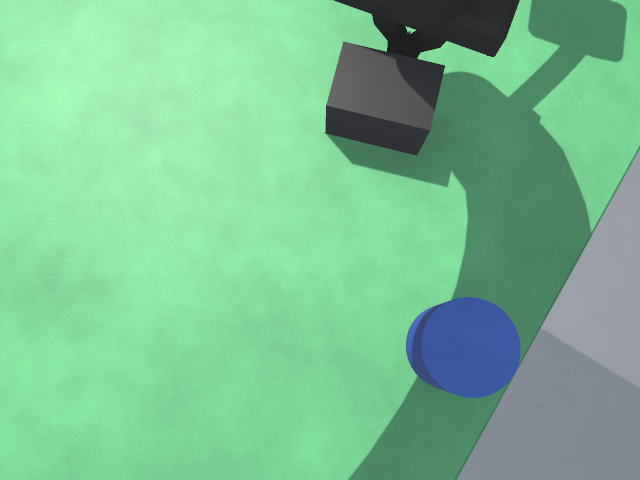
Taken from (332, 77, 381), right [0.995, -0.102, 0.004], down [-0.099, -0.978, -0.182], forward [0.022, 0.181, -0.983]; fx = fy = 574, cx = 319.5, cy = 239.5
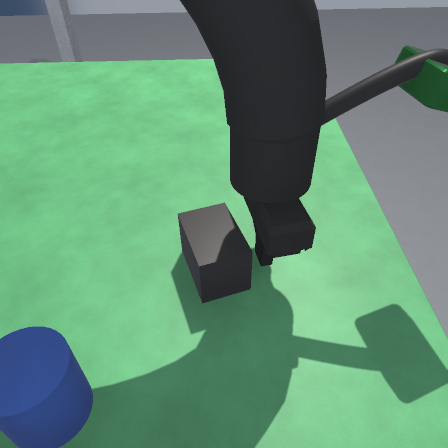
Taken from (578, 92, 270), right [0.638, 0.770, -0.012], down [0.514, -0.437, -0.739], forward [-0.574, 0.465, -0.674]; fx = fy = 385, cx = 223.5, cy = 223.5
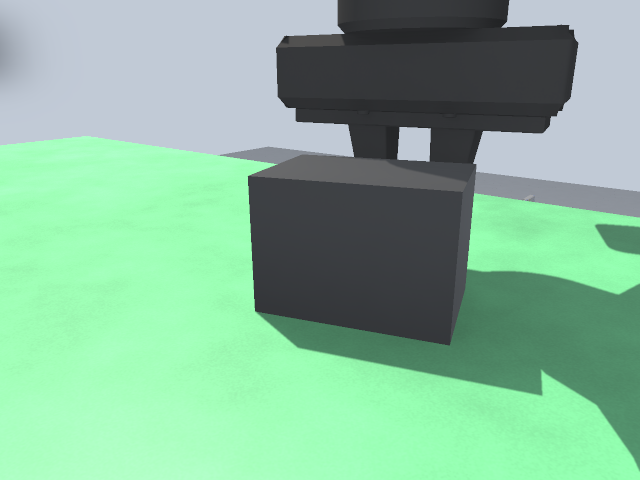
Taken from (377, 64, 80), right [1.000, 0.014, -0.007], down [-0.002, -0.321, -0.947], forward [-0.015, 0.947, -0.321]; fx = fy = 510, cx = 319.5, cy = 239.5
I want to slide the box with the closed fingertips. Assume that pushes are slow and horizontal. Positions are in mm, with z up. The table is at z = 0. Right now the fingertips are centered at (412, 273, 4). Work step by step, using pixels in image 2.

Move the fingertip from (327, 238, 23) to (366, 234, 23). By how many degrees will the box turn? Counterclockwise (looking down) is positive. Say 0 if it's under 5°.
Center of mass: (213, 251)
Path: (178, 213) to (199, 236)
The line of the push goes through the center of mass.
That leaves almost no lever to turn it.
Answer: 0
